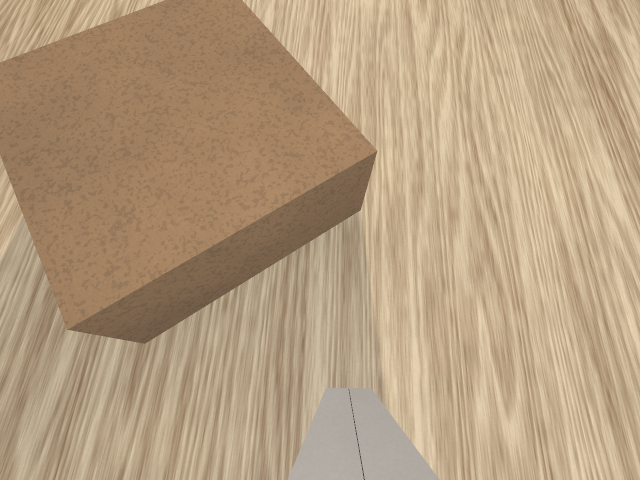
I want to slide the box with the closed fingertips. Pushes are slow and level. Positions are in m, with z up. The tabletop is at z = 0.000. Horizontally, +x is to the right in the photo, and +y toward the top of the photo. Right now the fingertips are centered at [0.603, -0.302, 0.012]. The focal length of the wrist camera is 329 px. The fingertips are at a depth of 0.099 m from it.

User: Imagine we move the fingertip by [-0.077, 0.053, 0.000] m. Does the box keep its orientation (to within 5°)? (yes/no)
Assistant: no
